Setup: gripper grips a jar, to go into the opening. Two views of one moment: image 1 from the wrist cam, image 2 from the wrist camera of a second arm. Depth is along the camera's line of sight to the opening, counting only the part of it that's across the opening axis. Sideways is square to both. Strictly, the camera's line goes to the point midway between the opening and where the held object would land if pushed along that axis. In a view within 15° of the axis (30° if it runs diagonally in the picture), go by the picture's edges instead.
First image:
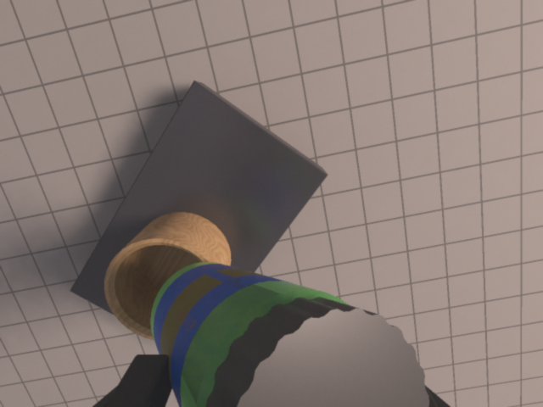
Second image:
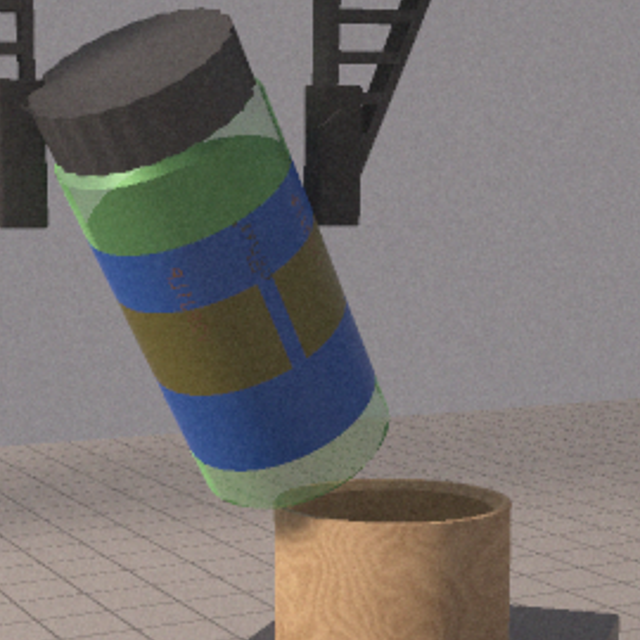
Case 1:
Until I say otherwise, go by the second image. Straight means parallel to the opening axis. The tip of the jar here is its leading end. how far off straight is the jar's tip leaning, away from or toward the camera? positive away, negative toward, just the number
+28°
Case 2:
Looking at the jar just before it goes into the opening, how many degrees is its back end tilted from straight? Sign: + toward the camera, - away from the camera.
+28°
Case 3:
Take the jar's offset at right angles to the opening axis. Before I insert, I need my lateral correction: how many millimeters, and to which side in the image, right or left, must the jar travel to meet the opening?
20.7 mm, right
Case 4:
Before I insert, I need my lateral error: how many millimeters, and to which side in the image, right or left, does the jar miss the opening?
20.7 mm, left
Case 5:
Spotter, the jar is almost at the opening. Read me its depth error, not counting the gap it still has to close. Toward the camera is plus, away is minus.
+4.0 mm
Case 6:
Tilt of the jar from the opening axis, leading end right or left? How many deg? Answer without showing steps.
18° right
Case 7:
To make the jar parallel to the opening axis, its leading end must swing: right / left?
Left
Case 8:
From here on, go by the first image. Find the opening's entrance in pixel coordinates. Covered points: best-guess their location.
(162, 292)
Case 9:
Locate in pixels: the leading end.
(204, 312)
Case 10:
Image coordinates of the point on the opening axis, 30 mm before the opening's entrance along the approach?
(137, 336)
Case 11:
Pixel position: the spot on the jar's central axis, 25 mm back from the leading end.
(221, 328)
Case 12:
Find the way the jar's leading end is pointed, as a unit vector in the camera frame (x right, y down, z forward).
[-0.43, 0.08, 0.90]
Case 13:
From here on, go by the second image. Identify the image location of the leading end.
(299, 448)
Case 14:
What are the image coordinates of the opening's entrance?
(392, 499)
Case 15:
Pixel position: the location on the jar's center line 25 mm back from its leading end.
(259, 358)
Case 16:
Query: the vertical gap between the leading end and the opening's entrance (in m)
0.0122
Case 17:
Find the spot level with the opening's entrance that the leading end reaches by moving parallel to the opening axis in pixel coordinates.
(299, 503)
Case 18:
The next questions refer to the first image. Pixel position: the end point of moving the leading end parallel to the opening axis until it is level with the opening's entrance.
(209, 297)
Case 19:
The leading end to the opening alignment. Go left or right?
Left
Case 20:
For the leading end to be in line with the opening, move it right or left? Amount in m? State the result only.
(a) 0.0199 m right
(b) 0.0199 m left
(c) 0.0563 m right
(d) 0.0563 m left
b
